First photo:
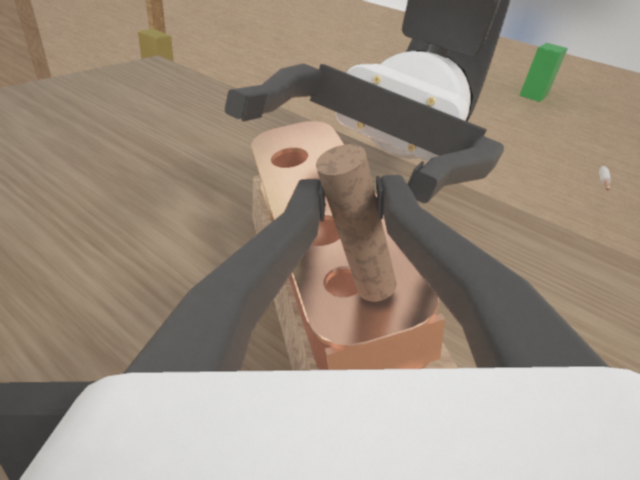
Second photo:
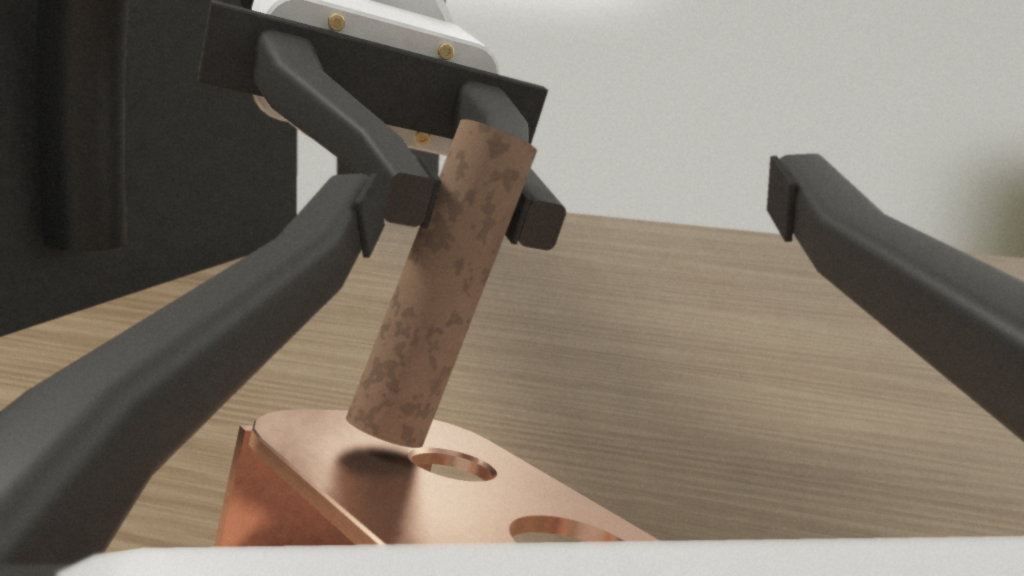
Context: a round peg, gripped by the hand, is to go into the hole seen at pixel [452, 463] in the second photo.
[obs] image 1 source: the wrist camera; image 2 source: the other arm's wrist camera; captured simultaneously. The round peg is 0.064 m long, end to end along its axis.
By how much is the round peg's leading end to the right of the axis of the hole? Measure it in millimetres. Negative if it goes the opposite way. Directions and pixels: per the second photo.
-15
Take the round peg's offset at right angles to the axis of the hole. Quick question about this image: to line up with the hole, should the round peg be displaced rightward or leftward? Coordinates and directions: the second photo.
It should be displaced rightward.
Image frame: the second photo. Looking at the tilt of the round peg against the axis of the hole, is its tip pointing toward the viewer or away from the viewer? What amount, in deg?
4 degrees toward
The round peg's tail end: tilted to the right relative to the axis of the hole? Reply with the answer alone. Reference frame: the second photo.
Yes
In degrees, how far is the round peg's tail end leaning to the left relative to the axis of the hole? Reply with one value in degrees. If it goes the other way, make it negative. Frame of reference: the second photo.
-8
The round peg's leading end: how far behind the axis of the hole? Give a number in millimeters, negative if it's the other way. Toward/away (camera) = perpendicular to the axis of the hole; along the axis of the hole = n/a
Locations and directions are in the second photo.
1
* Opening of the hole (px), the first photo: (344, 281)
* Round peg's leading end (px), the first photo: (376, 285)
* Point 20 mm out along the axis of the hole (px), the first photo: (340, 248)
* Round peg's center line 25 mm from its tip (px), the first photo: (364, 243)
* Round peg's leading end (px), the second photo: (384, 431)
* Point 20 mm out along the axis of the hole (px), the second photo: (475, 369)
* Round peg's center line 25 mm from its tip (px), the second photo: (428, 317)
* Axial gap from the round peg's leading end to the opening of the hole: 3 mm
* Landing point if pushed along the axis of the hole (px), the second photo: (381, 446)
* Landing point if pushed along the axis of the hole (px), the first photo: (376, 290)
